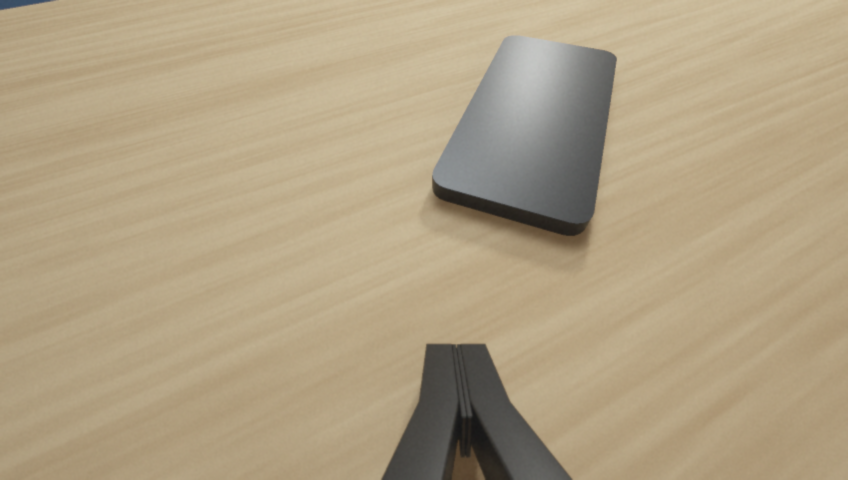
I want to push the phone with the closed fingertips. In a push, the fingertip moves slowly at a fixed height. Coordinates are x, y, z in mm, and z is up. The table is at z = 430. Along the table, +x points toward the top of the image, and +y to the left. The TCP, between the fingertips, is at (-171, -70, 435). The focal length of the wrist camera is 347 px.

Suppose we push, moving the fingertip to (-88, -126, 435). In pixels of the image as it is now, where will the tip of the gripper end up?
(561, 187)

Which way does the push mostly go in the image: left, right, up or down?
up

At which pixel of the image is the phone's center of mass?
(536, 113)

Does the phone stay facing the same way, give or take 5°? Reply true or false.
false

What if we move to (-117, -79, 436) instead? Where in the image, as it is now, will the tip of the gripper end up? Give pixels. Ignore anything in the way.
(469, 234)

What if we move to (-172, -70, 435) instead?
(455, 361)
